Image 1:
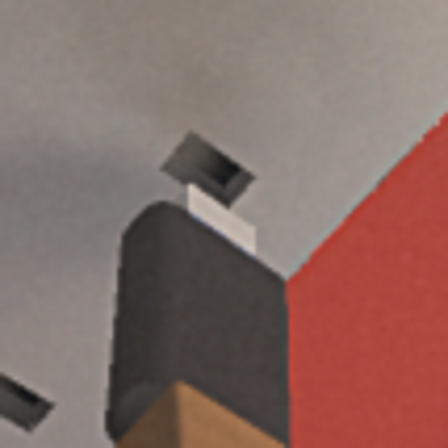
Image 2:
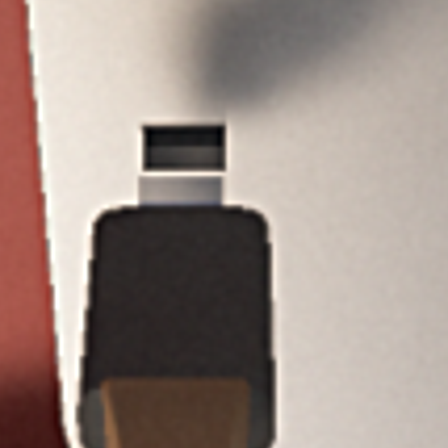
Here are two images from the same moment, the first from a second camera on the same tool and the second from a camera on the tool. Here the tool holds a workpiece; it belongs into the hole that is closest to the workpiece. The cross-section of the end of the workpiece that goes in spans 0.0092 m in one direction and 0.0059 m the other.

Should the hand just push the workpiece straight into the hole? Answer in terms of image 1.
Yes. It's lined up and straight, so slide it straight in.
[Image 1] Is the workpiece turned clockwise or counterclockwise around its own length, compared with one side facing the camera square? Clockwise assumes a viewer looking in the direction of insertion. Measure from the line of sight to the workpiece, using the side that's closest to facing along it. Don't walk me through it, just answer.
Clockwise
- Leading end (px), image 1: [206, 223]
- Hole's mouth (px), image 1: [208, 172]
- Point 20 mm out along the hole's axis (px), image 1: [204, 275]
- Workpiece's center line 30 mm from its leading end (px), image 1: [201, 394]
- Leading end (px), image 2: [182, 198]
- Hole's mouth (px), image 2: [183, 148]
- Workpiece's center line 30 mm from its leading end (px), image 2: [178, 369]
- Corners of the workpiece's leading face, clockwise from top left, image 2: [141, 175], [222, 175], [222, 220], [143, 220]
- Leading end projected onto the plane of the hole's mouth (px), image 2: [183, 148]
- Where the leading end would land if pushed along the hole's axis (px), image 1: [208, 172]
